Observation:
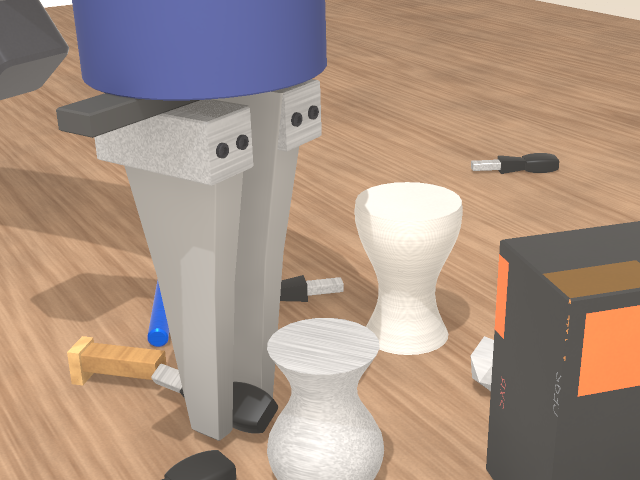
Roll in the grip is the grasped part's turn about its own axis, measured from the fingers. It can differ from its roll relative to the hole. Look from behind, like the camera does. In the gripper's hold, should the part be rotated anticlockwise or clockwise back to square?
It should be rotated clockwise by 29 degrees.

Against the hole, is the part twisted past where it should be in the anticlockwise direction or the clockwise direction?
anticlockwise

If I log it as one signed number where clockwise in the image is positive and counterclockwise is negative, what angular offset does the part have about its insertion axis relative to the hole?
-29°

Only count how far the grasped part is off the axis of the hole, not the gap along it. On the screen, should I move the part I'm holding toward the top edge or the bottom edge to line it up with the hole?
top

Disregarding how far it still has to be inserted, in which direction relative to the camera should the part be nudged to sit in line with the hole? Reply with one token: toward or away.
away

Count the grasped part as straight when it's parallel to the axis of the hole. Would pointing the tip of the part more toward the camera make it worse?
No

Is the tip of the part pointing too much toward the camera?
No

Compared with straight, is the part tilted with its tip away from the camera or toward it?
It's tilted with its tip away from the camera.

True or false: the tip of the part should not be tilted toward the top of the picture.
True
